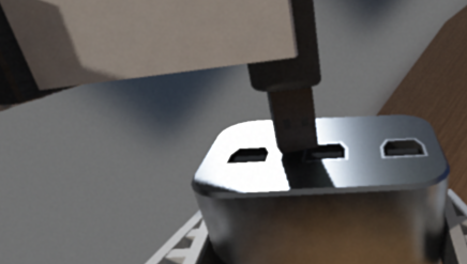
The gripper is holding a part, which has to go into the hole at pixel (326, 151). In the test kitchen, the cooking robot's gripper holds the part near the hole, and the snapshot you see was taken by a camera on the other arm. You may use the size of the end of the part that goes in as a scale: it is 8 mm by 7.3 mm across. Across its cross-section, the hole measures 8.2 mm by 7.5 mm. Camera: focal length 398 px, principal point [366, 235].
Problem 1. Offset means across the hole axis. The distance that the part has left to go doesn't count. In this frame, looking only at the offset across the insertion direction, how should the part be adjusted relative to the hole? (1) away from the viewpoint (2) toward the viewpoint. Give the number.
2

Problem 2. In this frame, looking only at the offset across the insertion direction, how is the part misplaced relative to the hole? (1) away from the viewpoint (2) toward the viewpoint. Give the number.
1

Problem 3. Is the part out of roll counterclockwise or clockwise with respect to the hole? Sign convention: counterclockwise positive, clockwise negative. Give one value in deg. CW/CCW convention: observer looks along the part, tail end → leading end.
19

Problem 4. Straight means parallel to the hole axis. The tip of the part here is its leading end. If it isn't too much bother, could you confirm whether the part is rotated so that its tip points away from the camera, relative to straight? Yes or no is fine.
No

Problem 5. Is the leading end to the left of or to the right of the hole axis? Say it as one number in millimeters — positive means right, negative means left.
-6.0

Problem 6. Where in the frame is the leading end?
[295, 145]

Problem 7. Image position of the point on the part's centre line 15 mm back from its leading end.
[284, 69]

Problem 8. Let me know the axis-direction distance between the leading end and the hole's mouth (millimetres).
1.3 mm

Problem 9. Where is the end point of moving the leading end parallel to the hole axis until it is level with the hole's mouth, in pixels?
[296, 151]
